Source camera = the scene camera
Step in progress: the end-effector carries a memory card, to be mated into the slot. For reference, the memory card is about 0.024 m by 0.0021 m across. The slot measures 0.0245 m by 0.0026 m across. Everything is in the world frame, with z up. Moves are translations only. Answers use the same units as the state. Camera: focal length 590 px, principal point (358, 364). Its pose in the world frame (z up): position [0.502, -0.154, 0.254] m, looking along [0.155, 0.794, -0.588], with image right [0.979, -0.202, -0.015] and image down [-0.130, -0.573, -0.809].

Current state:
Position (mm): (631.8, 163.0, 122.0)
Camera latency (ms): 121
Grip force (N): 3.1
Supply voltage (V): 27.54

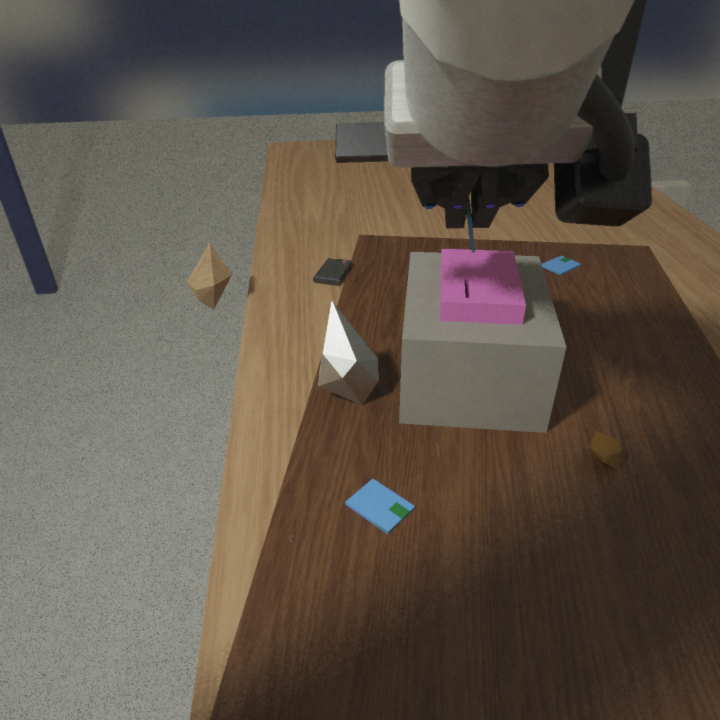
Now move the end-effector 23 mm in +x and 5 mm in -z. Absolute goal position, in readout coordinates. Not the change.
(654.8, 163.0, 117.0)
